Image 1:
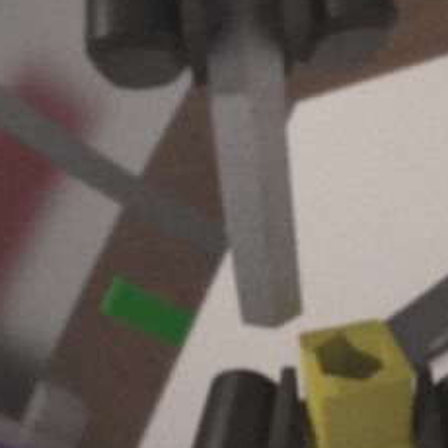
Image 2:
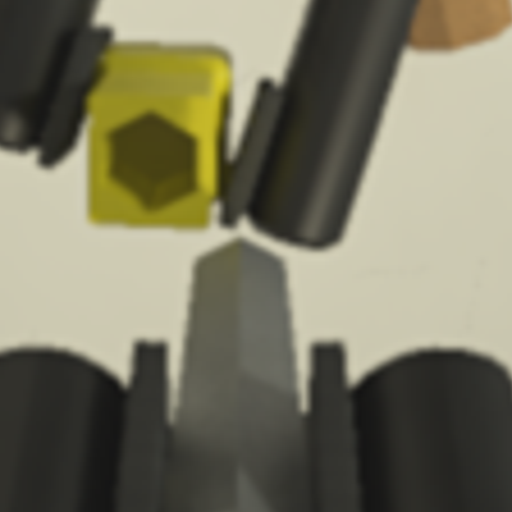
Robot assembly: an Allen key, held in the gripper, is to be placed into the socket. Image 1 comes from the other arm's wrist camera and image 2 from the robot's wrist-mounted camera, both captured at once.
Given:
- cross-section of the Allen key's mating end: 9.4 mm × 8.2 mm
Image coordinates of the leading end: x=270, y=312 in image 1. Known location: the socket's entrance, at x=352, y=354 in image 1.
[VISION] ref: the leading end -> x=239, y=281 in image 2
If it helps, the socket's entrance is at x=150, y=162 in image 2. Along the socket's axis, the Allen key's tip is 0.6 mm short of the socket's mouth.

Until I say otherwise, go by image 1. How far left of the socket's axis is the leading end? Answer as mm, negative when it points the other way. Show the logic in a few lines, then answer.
Leading end at x=270, y=312, socket at x=352, y=354
Gap along the axis ≈ 0.6 mm
Pushed straight in, it lands at x=271, y=316
Its miss has a component of 77.3 px left
Scale that way ≈ 7.87 px/mm
Offset = 77.3 / 7.87 = 9.8 mm
Final answer: +9.8

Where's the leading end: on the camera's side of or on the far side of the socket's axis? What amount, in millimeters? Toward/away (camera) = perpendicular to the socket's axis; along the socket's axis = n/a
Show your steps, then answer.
Image 1: leading end at x=270, y=312, socket at x=352, y=354
Image 2: leading end at x=239, y=281, socket at x=150, y=162
Let g be the gap along the axis, d the offset away from image 1's camera, and s the offset to the right in image 1
s ≈ -9.8 mm
In image 1 it looks 6.1 mm out along the axis: 0.76 g + 0.65 d + 0.07 s = 6.1
In image 2 it looks 8.2 mm out along the axis: 0.25 g + 0.96 d + 0.12 s = 8.2
Solving: g = 0.7 mm, d = 9.6 mm
Final answer: Far side, 9.6 mm

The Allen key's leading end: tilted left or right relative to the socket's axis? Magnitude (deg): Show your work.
Leading end at x=270, y=312
30 mm back along its center line: x=246, y=94
If it were straight, that would be at x=246, y=94
The difference has a component of 0.0 px left
At about 8.64 px/mm, that's 0.0 / 8.64 = 0.0 mm
Its rear end leans asin(0.0 / 30) = 0° that way
Final answer: 0°
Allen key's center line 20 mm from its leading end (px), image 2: x=238, y=367
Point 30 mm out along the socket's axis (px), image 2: x=115, y=270
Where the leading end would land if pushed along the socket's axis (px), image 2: x=239, y=278

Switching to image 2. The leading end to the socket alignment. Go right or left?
Left
